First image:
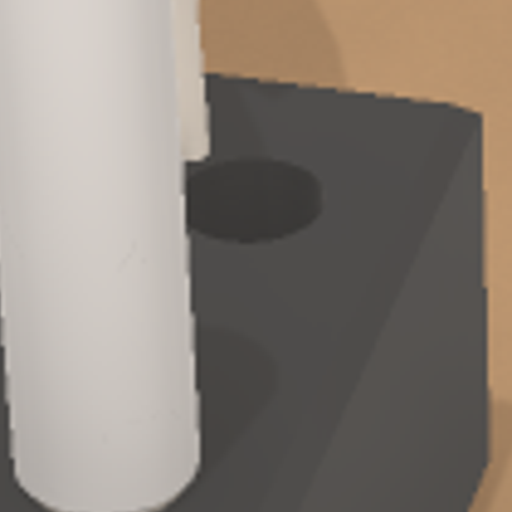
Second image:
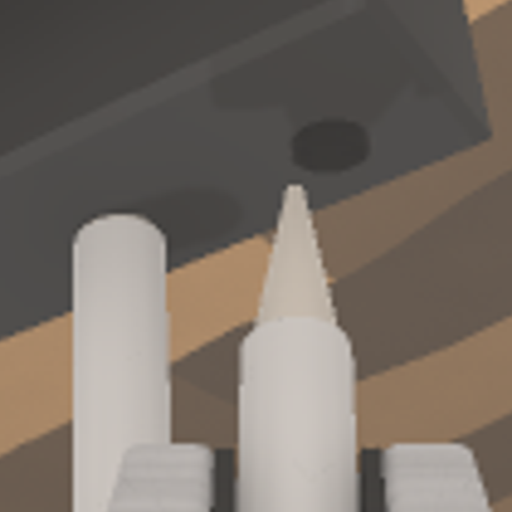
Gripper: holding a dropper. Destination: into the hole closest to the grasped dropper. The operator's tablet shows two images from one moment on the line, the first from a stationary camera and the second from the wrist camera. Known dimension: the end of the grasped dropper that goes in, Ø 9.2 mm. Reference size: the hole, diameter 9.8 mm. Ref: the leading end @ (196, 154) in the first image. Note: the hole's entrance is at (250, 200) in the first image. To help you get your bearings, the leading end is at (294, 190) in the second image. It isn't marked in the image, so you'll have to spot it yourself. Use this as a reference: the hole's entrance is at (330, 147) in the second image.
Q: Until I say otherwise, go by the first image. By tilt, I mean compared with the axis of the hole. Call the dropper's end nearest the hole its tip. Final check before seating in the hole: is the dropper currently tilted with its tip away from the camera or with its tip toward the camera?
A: It is tilted with its tip 6° toward the camera.

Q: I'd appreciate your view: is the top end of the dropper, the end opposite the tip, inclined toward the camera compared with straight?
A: No

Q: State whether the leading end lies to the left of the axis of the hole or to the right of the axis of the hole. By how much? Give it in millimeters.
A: Left, 3.3 mm

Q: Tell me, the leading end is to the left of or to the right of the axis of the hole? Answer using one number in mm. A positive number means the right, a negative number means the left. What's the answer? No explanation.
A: -3.3

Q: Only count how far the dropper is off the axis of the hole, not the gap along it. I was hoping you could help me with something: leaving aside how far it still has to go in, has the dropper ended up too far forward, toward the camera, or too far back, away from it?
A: forward

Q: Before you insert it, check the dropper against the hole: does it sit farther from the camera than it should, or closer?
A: Closer
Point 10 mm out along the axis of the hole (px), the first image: (243, 70)
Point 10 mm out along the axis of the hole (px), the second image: (338, 217)
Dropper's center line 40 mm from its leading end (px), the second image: (297, 474)
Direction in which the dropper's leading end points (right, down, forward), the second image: [0.00, -0.68, 0.73]
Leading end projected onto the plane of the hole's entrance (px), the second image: (291, 150)
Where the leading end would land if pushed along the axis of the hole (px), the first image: (200, 229)
